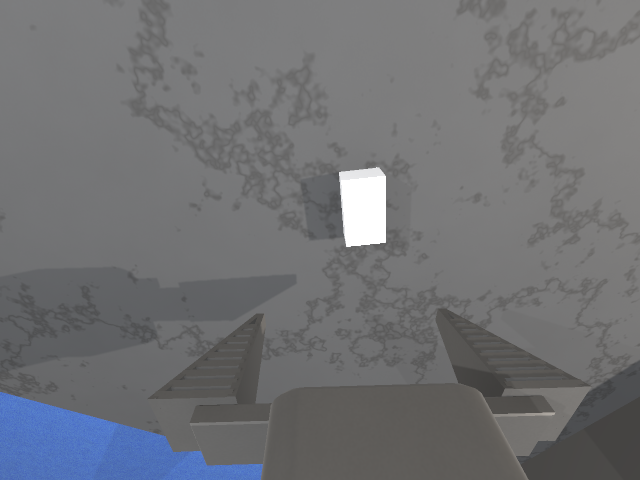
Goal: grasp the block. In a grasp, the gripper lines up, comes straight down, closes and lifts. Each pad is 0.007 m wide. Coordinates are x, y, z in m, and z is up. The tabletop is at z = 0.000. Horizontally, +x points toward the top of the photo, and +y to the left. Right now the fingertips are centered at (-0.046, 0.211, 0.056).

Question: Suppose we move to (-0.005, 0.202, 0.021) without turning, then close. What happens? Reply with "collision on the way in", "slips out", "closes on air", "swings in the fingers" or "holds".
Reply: closes on air

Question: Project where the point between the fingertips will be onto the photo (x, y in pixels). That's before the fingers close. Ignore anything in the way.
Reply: (364, 208)

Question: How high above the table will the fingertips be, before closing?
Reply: 0.021 m
